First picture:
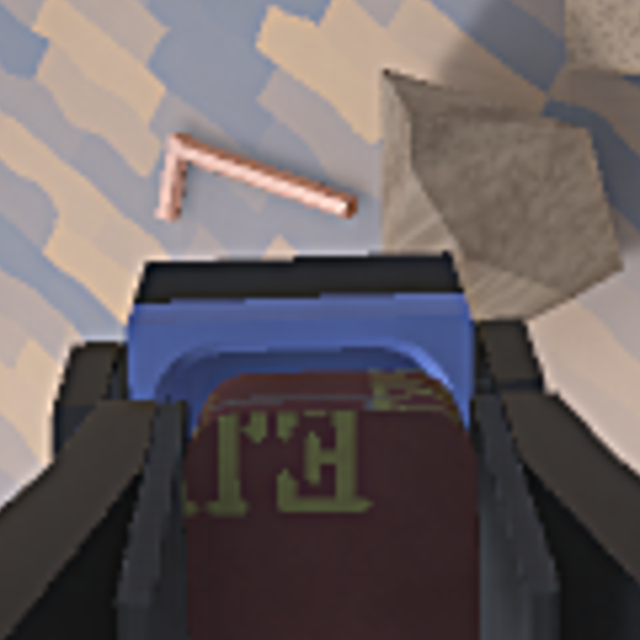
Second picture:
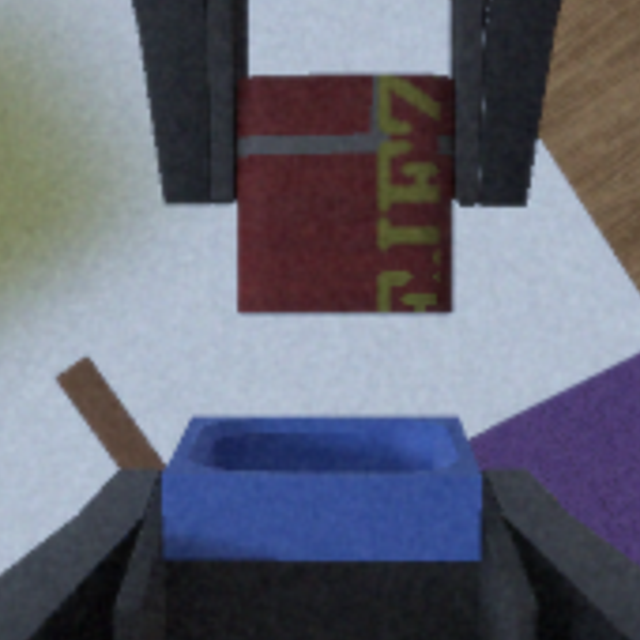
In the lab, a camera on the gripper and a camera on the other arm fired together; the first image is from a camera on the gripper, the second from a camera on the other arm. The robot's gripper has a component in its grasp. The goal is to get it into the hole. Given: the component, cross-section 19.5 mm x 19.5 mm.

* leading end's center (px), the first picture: (331, 499)
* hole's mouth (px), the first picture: (305, 483)
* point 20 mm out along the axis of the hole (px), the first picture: (305, 568)
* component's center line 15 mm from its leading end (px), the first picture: (332, 539)
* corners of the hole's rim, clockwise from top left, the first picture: (162, 358), (436, 348), (442, 605), (176, 615)
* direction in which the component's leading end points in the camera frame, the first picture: [-0.03, -0.12, 0.99]
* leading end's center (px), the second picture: (346, 313)
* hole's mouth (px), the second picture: (323, 443)
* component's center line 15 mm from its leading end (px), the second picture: (346, 151)
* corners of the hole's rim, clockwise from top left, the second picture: (217, 420), (433, 421), (447, 469), (197, 467)
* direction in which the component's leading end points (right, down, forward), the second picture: [0.00, 1.00, 0.10]
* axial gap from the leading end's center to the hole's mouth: 0.0119 m
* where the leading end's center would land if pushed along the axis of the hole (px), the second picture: (345, 437)
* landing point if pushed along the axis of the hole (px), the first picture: (329, 452)

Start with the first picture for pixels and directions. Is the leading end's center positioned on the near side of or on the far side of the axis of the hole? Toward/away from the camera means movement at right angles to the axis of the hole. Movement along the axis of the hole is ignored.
near side

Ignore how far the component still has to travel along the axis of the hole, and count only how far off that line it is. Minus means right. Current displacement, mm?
-2.0 mm

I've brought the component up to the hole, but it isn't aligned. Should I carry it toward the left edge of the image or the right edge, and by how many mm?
The left edge, 2.0 mm

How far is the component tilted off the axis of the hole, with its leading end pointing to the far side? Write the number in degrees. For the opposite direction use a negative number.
8

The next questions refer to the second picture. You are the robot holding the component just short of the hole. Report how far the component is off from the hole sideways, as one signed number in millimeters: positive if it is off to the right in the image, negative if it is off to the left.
+2.1 mm

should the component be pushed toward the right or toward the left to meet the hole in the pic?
toward the left
